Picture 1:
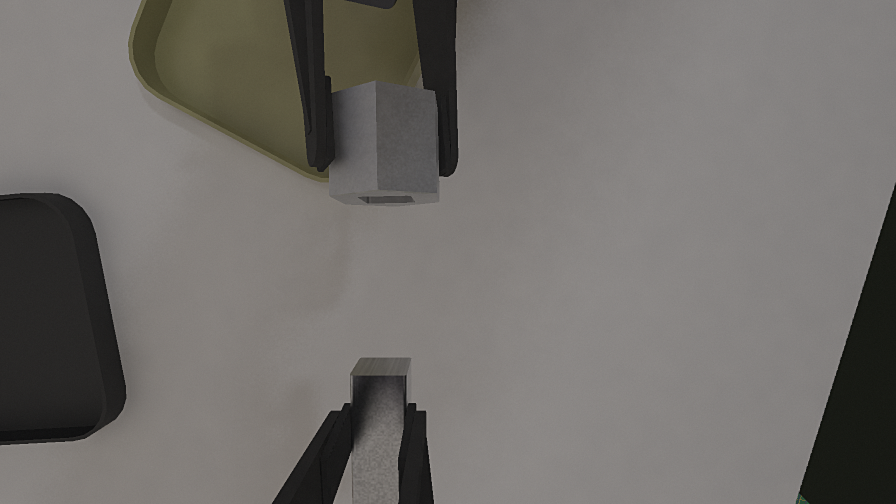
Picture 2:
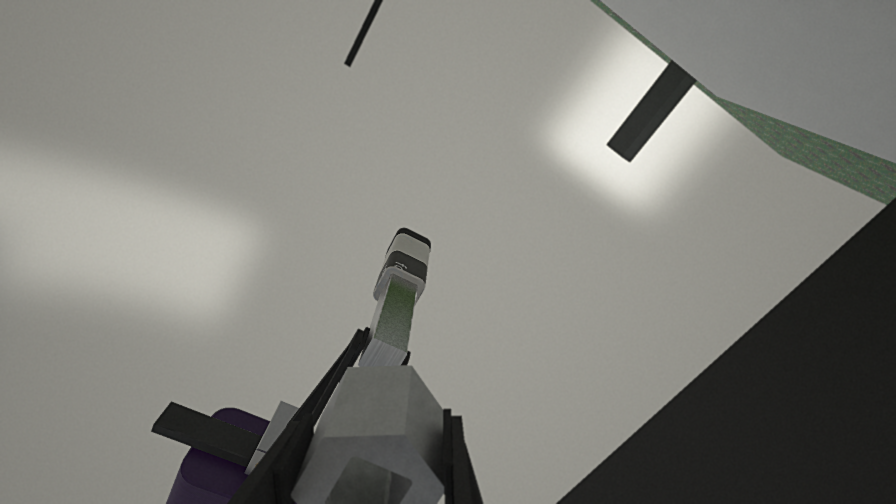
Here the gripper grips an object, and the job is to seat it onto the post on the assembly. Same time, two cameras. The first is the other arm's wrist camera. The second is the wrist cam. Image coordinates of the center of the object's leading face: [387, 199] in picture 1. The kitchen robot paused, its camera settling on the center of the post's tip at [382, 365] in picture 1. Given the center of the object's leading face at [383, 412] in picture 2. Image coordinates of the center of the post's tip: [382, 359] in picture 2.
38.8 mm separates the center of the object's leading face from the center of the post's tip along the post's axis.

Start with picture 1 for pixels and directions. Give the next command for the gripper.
Swing the object's back end 7° toward the viewer, pivoting on its leading end. Move the object 2 mm to the left and 14 mm toward the viewer. Then guide it straight on.
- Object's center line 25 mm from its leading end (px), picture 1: [386, 103]
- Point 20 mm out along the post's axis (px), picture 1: [380, 281]
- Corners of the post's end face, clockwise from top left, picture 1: [360, 357], [411, 357], [406, 375], [348, 375]
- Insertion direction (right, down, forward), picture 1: [0.00, 1.00, 0.09]
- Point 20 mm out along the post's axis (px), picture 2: [372, 400]
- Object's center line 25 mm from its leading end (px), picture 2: [368, 492]
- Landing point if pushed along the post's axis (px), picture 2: [400, 327]
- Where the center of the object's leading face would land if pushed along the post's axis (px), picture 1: [389, 347]

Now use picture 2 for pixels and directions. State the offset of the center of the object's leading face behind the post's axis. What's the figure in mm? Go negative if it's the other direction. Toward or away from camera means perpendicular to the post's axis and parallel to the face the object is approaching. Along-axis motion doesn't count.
-14

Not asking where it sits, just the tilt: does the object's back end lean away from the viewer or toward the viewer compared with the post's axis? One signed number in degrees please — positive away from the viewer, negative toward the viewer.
-7

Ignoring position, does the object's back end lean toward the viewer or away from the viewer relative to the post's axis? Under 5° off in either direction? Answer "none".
Toward
